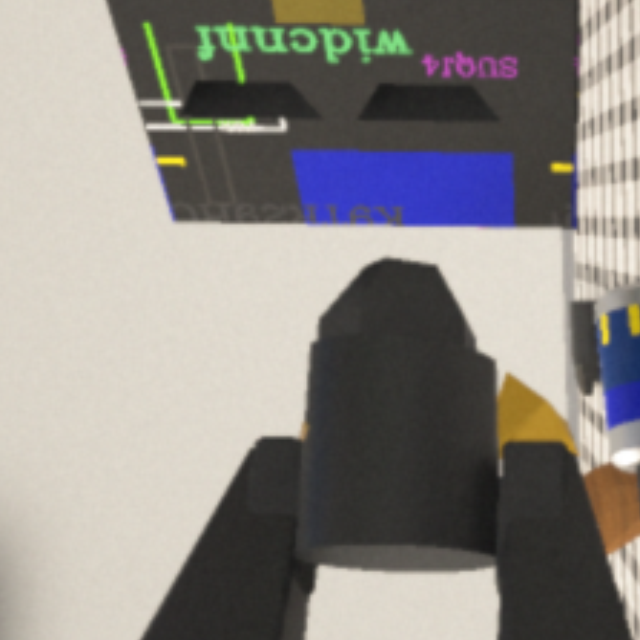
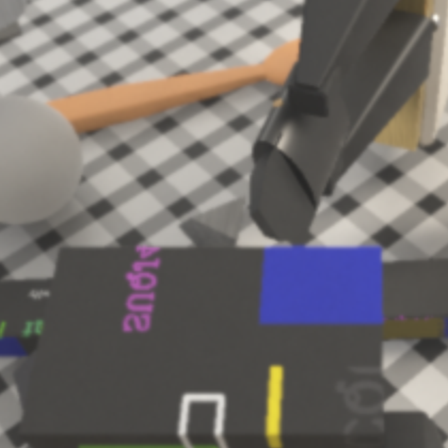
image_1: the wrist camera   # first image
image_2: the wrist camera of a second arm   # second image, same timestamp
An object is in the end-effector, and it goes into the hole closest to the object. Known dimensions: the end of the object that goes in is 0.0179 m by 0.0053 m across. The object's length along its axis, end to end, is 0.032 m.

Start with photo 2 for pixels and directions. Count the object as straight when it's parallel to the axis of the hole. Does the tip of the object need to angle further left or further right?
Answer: Further right
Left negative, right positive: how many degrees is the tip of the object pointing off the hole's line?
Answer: -17°
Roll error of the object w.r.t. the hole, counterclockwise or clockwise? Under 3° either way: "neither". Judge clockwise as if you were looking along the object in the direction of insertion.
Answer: clockwise
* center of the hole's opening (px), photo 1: [427, 103]
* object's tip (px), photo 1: [408, 266]
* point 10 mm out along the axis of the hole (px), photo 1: [418, 152]
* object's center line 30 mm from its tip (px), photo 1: [401, 535]
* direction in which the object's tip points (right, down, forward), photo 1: [-0.06, -0.85, 0.53]
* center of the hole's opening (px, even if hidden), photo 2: [236, 369]
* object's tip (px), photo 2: [263, 226]
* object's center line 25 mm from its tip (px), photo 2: [309, 125]
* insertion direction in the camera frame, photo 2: [0.00, 0.85, -0.53]
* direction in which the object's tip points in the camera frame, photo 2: [-0.28, 0.77, -0.57]
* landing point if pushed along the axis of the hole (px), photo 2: [252, 370]
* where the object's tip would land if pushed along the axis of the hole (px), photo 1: [434, 118]
